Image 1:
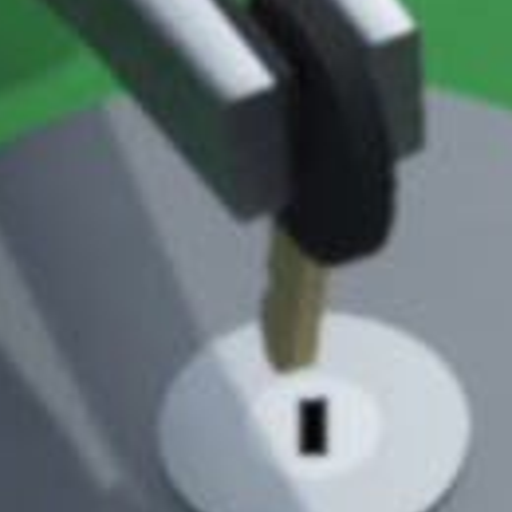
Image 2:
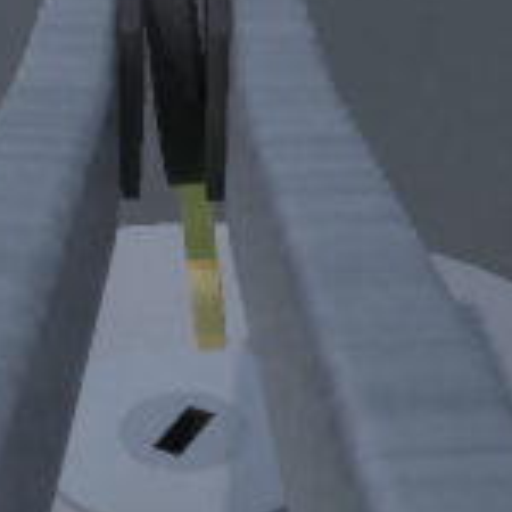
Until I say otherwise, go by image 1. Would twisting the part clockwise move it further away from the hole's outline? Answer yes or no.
No
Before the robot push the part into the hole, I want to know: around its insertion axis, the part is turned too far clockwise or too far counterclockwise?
Too far counterclockwise
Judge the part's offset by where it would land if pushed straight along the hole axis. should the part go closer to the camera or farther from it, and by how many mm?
farther from the camera, 1 mm
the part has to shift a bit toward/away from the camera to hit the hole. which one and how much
away, 1 mm
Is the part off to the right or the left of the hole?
It's off to the left.
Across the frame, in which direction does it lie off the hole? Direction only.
left
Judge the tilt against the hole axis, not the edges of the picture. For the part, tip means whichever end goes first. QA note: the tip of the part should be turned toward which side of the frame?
Right
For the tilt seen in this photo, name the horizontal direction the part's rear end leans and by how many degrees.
Right, 6.5°
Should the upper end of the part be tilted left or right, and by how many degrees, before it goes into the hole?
Left, 6.5 degrees
